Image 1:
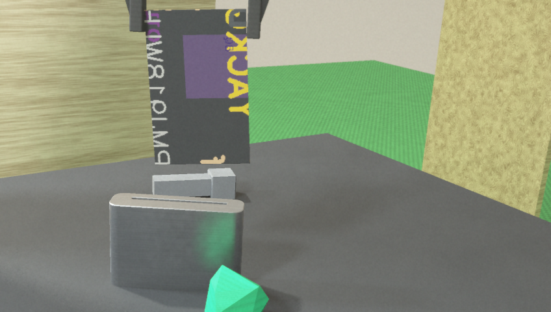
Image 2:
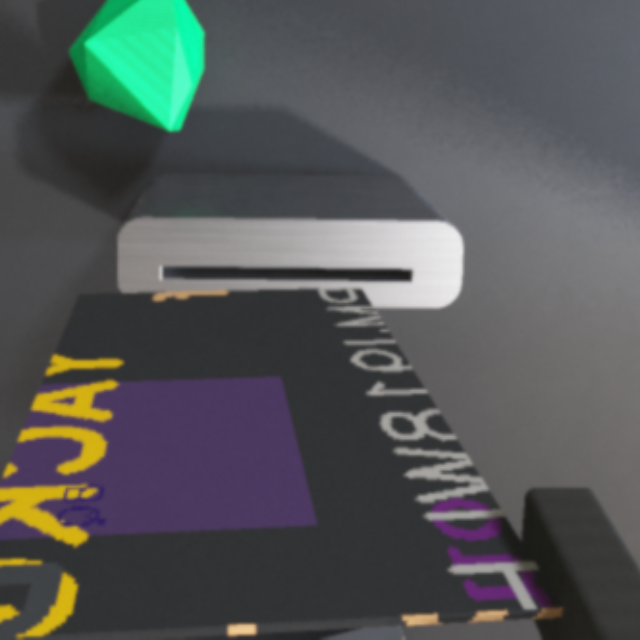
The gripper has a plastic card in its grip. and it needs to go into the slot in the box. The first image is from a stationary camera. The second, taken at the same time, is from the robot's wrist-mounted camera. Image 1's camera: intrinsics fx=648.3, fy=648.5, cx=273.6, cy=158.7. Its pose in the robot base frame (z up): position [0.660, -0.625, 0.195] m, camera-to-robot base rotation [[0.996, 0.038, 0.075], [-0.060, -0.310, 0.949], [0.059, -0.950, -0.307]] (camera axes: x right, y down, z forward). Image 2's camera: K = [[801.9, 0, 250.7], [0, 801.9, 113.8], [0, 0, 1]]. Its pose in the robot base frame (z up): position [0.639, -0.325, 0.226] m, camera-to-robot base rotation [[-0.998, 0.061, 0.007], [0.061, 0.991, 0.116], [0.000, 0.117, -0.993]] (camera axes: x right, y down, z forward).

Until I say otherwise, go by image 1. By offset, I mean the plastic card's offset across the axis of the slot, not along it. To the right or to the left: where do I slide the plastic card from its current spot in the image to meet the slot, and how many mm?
To the left, 13 mm

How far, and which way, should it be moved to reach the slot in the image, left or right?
13 mm left

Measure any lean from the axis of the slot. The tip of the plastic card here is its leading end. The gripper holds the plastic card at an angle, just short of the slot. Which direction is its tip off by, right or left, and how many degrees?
Right, 4 degrees

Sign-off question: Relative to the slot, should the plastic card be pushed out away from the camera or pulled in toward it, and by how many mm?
Out away from the camera, 6 mm

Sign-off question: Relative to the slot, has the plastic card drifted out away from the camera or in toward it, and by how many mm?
In toward the camera, 6 mm
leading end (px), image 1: [202, 163]
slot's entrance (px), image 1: [179, 200]
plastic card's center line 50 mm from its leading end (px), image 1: [198, 76]
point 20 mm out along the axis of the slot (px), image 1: [179, 168]
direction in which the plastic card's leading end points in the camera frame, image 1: [0.01, 0.95, 0.31]
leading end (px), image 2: [221, 292]
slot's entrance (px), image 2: [286, 274]
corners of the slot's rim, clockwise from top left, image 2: [161, 266], [411, 269], [411, 282], [161, 279]
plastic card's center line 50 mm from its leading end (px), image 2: [235, 421]
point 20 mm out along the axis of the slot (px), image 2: [291, 306]
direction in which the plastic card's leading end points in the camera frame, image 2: [-0.07, -0.12, 0.99]
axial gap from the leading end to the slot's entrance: 25 mm
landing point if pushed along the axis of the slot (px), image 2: [226, 254]
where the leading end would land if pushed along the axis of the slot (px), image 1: [201, 205]

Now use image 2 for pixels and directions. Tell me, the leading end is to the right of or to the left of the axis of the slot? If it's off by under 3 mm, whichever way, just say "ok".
left

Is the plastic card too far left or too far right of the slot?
left
